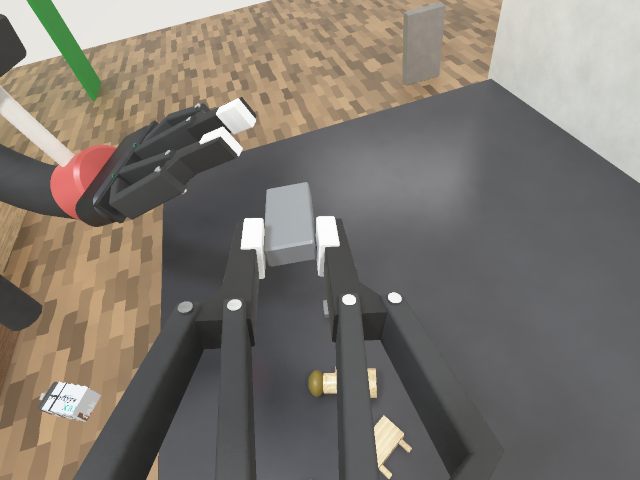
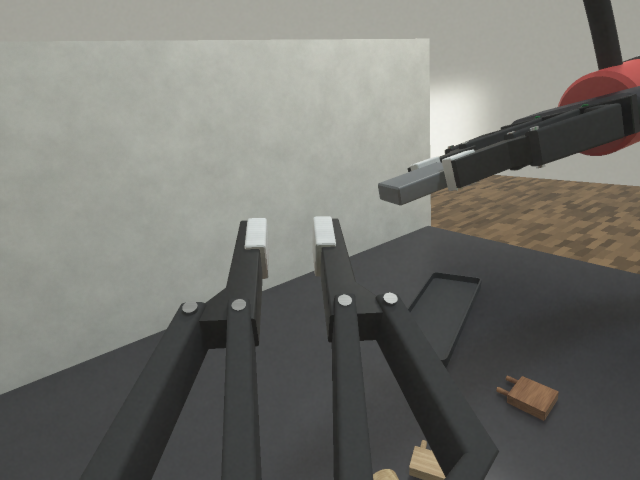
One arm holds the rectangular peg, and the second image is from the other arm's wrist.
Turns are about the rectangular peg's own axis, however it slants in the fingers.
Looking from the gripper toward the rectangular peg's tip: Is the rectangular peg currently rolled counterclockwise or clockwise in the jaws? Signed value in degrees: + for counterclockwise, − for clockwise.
11
